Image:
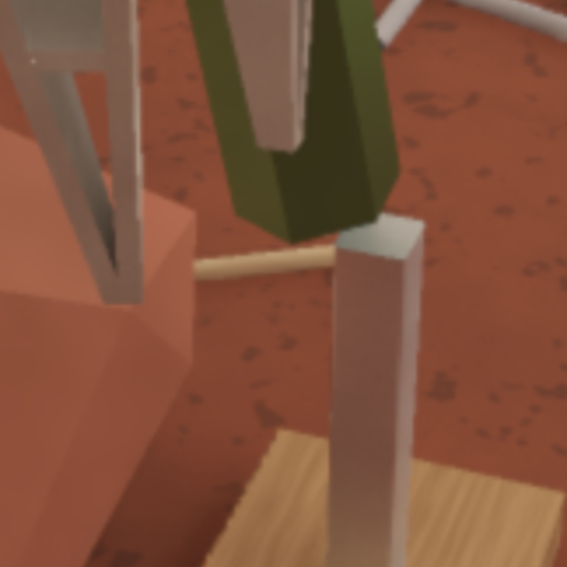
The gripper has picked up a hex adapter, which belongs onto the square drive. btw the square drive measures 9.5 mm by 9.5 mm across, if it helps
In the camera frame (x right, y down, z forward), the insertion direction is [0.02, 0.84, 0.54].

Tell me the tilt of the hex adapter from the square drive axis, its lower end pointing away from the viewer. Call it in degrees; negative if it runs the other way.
3.3
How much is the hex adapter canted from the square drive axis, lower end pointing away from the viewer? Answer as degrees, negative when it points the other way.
3.3
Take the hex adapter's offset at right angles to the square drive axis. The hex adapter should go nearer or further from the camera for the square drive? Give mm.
Nearer, 1.8 mm.
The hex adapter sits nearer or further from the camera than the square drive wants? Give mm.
Further, 1.8 mm.
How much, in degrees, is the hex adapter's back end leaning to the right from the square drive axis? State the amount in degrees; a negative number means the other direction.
-10.2
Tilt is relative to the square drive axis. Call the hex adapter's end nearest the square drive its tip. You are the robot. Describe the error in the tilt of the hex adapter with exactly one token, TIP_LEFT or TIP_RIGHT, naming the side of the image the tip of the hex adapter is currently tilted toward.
TIP_RIGHT
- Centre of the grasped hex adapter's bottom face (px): [318, 195]
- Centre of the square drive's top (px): [379, 234]
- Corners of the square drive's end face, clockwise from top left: [355, 208], [425, 221], [405, 260], [332, 246]
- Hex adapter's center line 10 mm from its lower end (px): [305, 129]
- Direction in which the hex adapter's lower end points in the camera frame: [0.20, 0.80, 0.56]
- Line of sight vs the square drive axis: 57.5°
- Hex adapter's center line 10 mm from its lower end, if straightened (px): [319, 126]
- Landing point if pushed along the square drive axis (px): [317, 224]
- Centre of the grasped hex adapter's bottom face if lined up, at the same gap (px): [380, 204]
